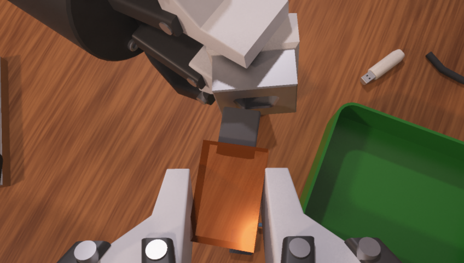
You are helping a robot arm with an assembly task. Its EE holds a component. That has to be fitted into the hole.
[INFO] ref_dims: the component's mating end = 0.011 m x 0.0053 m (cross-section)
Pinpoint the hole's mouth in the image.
[256, 103]
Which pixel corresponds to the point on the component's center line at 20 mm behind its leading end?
[232, 177]
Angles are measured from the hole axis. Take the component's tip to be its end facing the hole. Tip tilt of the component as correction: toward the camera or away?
As correction, the tip should be tilted 14° away from the camera.
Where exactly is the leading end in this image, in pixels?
[242, 110]
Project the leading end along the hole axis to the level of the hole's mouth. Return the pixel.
[242, 104]
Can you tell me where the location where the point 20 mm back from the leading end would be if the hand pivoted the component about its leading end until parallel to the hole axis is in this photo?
[244, 176]
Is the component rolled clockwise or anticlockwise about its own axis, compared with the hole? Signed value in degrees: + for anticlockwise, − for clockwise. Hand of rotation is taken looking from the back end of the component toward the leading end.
-3
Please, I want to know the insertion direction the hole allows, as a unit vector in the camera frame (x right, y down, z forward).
[-0.01, -0.93, 0.38]
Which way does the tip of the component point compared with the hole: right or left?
Right
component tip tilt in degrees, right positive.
10
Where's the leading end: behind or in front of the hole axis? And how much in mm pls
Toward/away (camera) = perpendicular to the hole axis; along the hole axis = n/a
0.3 mm behind
